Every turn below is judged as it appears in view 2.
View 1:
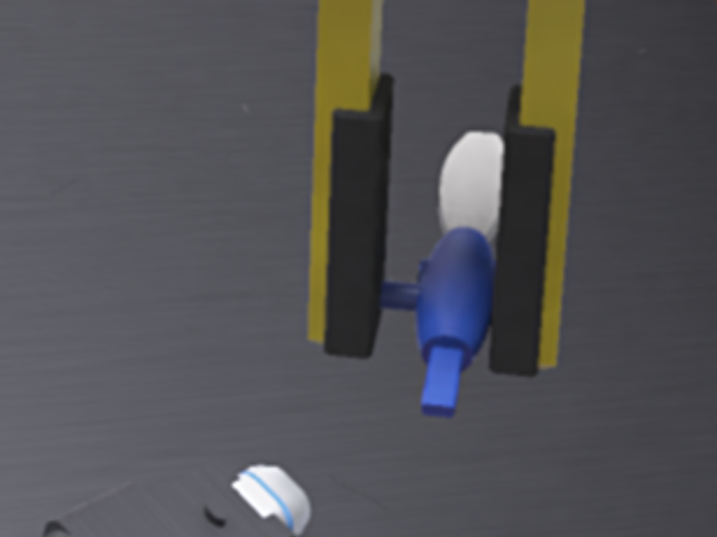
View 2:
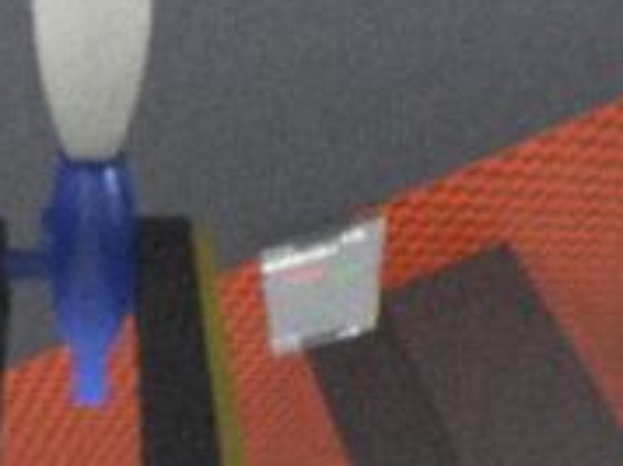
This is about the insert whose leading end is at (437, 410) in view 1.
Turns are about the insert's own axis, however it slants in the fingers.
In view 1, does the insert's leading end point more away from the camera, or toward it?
toward
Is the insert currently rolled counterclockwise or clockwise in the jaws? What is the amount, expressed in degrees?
0 degrees
